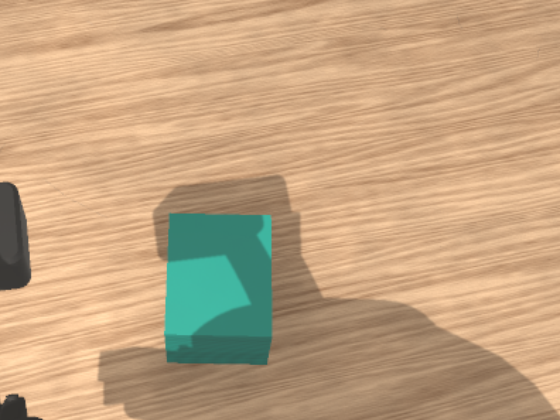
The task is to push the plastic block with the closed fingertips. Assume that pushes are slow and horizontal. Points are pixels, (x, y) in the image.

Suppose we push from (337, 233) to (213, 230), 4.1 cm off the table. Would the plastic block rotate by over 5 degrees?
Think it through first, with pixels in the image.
In the image, it goes mostly left.
The center of mass is at (218, 289). Projected to the push's height, it's at (219, 276).
The push's line passes above the center of mass.
Pushing left, above the center of mass, turns it counterclockwise.
Answer: Yes.
